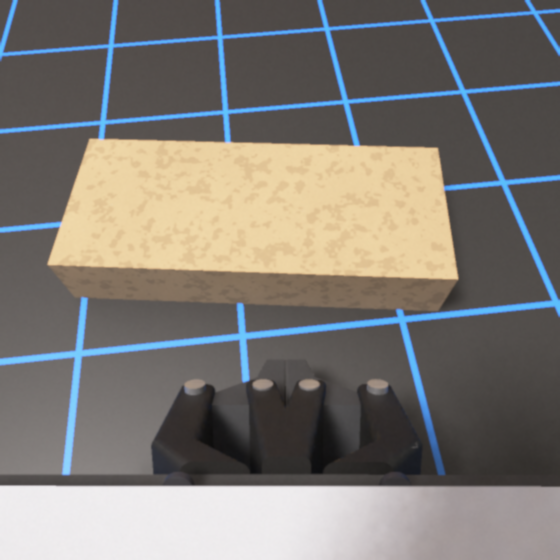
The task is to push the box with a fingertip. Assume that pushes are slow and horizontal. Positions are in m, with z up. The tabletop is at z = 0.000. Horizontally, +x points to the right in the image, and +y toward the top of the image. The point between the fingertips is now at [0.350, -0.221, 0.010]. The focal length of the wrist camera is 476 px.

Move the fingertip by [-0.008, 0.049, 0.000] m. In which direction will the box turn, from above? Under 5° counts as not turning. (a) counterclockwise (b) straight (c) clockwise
b
